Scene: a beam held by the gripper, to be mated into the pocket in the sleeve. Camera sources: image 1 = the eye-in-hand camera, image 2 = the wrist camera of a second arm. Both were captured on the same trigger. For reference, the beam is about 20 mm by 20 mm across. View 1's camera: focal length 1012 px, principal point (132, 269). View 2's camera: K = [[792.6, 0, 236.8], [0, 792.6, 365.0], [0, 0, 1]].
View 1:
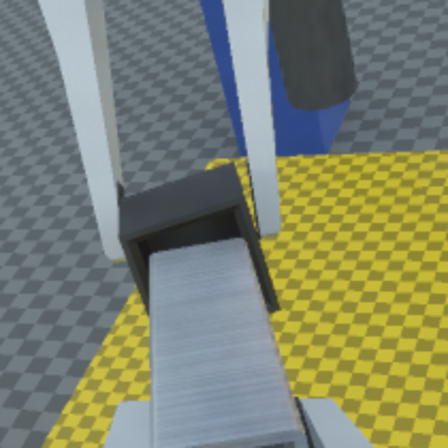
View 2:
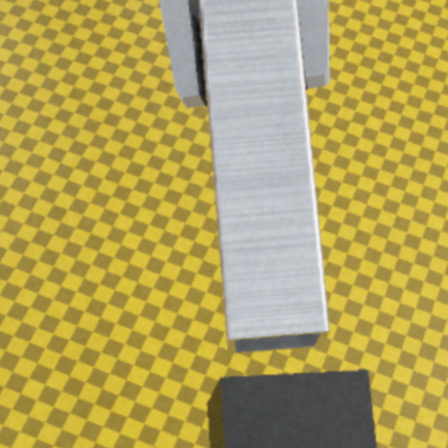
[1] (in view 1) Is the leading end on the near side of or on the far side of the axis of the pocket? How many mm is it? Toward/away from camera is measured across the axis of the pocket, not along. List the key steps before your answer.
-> View 1: leading end at (204, 291), pocket at (200, 274)
View 2: leading end at (276, 343), pocket at (281, 387)
Let g be the gap along the axis, d the offset away from view 1's camera, and s the offset to the right in view 1
s ≈ 0.2 mm
In view 1 it looks 3.5 mm out along the axis: 0.41 g + 0.91 d = 3.5
In view 2 it looks 9.1 mm out along the axis: 0.98 g - 0.18 d + 0.01 s = 9.1
Solving: g = 9.2 mm, d = -0.3 mm
Final answer: 0.3 mm to the near side
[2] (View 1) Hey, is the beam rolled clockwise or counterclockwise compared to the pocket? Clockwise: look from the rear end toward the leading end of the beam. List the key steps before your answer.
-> Across its leading end, its midline runs from (156, 299) to (252, 282)
Matched to the pocket, that would run from (158, 306) to (251, 276)
So it's rolled about 8° clockwise
Final answer: clockwise
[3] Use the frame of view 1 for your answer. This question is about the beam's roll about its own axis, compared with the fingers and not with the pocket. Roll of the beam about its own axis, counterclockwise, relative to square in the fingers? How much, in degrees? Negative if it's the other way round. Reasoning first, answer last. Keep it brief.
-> Across its leading end, its midline runs from (156, 299) to (252, 282)
Square in the fingers, that would run from (155, 292) to (253, 290)
So it's rolled about 10° counterclockwise
Final answer: 10
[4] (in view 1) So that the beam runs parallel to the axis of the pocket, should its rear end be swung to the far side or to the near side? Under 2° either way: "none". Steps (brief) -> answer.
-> If it were straight, the beam would be seen about 25° from end-on
It's seen about 21° from end-on
Its rear end leans 25 - 21 = 4° to the near side, so its leading end points to the far side
Final answer: far side
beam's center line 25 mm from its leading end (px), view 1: (212, 339)
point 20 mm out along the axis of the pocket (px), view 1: (207, 315)
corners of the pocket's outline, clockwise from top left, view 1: (136, 245), (234, 214), (263, 302), (168, 331)
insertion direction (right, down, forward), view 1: [0.00, -0.40, 0.92]
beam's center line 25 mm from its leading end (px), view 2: (265, 224)
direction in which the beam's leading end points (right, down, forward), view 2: [0.08, 0.99, -0.13]
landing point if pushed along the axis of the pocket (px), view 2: (280, 387)
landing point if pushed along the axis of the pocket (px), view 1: (201, 273)
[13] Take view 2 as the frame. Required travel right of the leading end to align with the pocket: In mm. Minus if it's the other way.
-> 0.2
